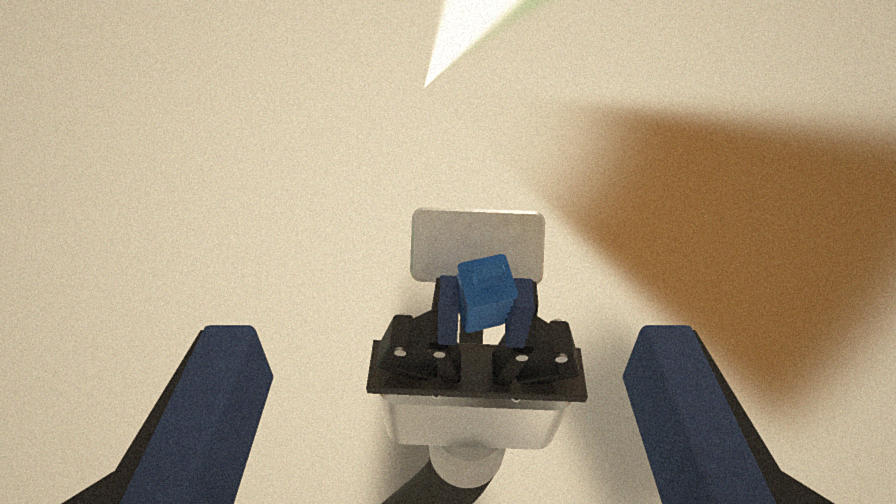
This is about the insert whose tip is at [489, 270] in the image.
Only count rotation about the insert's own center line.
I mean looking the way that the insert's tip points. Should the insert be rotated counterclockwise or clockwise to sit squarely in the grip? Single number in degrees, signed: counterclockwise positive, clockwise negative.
16

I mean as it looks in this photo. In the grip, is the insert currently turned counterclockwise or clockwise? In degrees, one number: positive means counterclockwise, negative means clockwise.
16
